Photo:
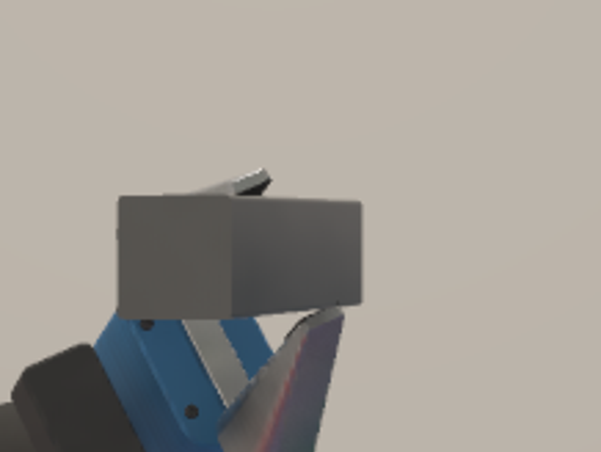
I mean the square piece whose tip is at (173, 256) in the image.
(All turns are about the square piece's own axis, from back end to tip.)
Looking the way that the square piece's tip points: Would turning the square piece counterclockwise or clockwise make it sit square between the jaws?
clockwise
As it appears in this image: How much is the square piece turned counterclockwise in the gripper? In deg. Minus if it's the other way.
-31
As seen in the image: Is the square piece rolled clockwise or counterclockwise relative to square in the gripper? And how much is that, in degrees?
clockwise, 31 degrees
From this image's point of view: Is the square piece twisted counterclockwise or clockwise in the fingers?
clockwise
